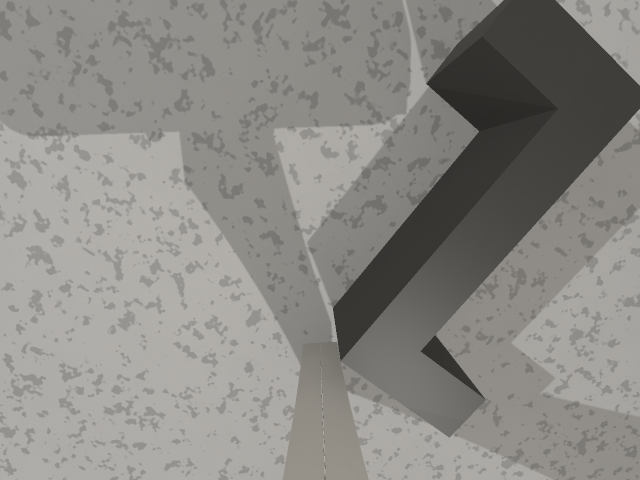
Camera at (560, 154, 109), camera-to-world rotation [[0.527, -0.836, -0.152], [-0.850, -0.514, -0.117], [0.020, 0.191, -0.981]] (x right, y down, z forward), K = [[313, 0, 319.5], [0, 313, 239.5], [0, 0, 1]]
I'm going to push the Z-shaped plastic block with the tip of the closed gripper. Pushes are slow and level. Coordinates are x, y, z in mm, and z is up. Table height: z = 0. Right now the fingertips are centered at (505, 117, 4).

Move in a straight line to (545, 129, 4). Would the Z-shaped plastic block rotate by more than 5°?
Yes

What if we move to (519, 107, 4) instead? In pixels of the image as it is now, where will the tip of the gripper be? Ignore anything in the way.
(363, 343)

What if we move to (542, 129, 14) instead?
(350, 267)

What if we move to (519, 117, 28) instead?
(348, 371)

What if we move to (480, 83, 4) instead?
(359, 450)

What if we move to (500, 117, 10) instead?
(313, 382)
